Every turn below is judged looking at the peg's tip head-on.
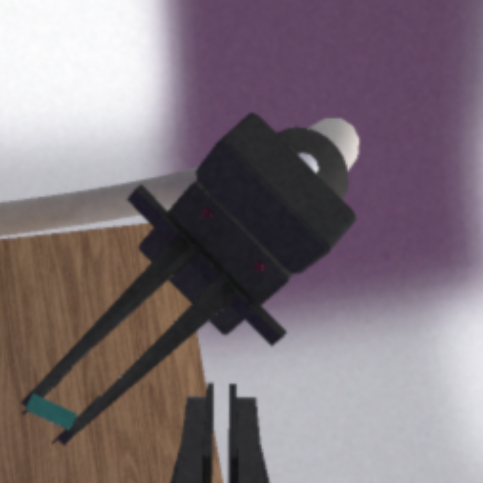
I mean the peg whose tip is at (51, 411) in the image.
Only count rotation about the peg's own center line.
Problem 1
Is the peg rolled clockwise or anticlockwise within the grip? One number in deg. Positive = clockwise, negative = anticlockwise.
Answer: -20
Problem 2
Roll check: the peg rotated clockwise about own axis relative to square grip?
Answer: no
